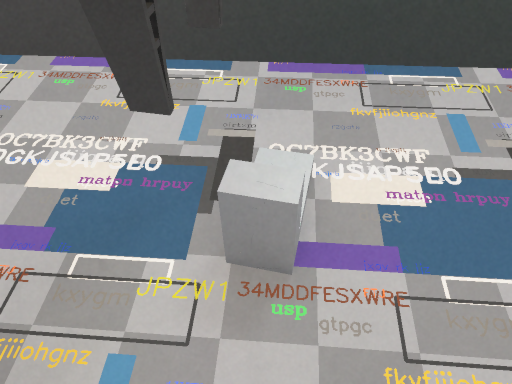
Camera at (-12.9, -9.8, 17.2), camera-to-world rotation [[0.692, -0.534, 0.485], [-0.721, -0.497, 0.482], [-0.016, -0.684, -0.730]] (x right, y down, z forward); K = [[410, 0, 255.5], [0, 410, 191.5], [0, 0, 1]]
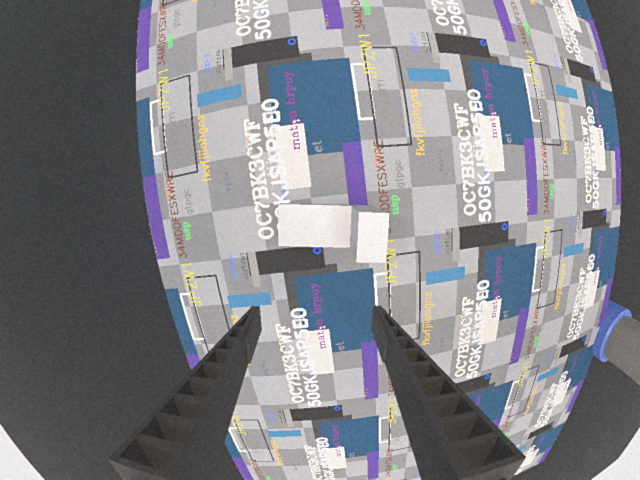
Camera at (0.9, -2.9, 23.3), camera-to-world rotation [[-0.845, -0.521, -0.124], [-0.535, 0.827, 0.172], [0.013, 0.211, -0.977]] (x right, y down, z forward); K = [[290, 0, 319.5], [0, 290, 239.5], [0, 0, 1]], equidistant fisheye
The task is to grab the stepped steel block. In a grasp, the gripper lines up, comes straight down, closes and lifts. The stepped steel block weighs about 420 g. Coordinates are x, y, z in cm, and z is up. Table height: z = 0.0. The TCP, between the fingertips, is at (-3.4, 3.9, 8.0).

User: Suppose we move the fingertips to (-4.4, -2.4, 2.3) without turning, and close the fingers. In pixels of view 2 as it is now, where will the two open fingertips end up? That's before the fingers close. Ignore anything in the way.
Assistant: (329, 223) and (415, 223)

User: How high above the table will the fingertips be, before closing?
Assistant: 2.3 cm

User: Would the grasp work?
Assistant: Yes
